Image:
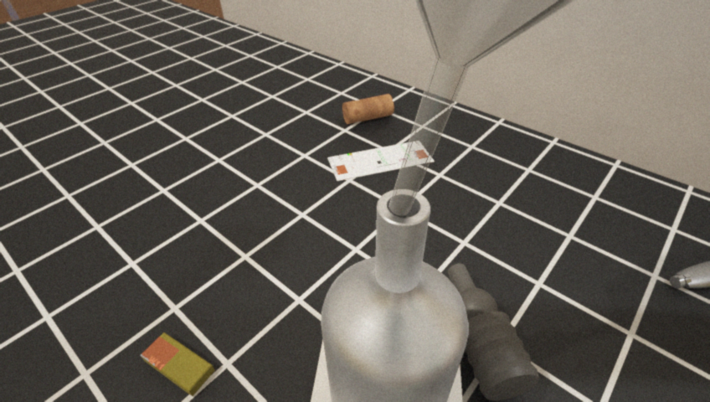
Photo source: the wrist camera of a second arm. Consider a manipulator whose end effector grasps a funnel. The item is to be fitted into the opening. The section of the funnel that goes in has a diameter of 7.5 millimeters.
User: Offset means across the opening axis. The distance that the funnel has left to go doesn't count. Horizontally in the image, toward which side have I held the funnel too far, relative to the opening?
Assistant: The left.
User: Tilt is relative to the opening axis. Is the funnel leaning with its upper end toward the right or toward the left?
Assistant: Its upper end is leaning toward the right.
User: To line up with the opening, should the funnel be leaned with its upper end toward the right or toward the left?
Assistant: Its upper end should be leaned toward the left.
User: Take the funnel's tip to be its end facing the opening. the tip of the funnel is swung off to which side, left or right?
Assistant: left
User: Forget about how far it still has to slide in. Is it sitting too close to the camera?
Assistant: Yes
